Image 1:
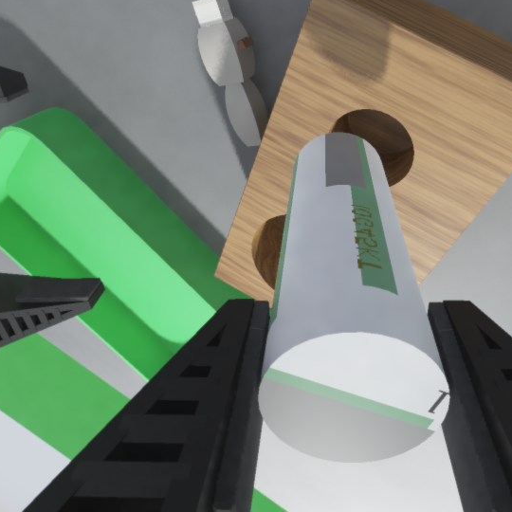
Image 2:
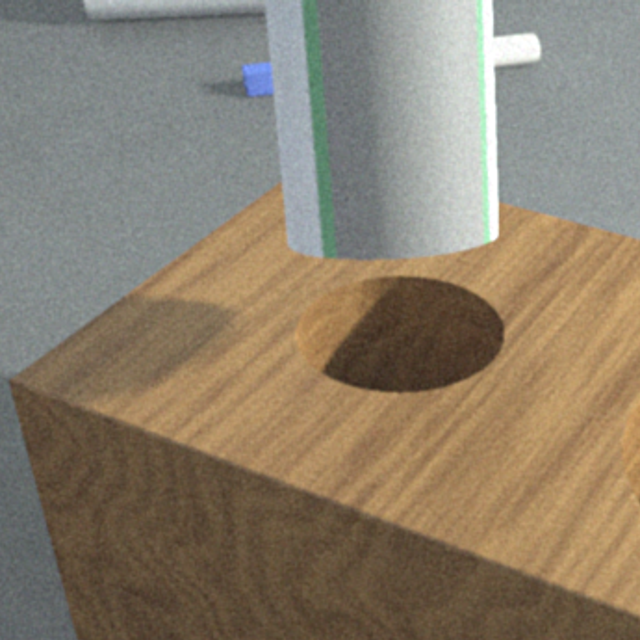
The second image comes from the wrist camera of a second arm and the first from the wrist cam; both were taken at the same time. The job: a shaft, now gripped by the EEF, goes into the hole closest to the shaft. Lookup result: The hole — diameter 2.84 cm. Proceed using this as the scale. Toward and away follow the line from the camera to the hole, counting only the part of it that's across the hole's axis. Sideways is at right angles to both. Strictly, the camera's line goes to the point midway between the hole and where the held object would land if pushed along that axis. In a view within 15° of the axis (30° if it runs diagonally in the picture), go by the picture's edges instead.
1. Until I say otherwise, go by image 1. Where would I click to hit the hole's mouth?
(368, 151)
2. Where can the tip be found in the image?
(337, 174)
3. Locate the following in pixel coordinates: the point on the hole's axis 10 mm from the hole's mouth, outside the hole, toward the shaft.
(361, 165)
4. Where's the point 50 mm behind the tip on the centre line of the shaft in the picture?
(345, 291)
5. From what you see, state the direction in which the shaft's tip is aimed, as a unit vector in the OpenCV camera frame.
[0.02, -0.42, 0.91]
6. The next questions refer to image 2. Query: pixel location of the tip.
(393, 236)
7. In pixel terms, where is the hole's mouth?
(400, 330)
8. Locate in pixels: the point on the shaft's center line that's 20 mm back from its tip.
(382, 66)
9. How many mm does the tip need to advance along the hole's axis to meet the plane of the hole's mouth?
17 mm
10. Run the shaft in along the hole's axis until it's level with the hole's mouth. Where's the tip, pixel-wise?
(395, 352)
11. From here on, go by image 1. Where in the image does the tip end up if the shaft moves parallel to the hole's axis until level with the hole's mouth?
(352, 148)
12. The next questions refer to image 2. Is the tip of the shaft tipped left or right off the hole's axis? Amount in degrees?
Right, 2°
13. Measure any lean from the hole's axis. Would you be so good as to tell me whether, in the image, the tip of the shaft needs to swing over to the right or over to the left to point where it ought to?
It needs to swing 2° over to the left.
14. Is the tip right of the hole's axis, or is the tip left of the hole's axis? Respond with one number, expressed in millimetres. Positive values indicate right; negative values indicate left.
-1
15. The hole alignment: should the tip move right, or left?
Right
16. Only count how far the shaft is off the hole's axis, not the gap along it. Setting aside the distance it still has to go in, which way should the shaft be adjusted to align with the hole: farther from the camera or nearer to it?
Farther
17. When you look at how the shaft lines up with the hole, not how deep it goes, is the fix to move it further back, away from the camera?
Yes
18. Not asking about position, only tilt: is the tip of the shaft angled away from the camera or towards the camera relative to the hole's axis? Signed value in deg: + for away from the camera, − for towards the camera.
-18
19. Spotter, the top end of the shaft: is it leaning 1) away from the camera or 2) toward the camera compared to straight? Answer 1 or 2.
1
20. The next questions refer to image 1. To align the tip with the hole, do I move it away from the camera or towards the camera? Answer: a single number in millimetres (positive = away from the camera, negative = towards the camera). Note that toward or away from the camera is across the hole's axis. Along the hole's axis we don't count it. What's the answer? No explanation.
-2
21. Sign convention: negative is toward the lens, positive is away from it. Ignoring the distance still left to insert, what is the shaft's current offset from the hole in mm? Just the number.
2
